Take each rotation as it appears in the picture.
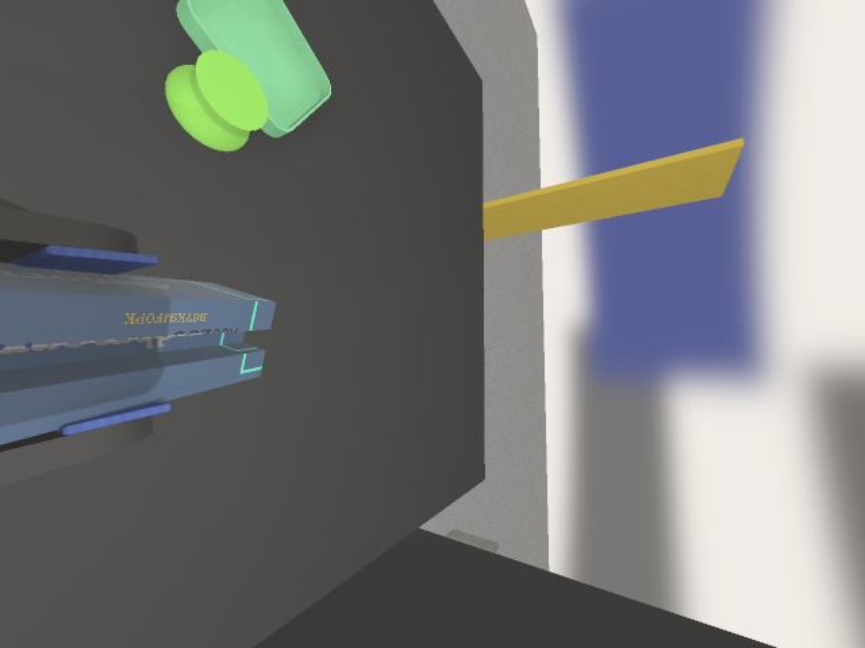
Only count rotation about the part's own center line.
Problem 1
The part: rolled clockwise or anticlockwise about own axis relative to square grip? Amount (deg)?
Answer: Clockwise, 19 degrees
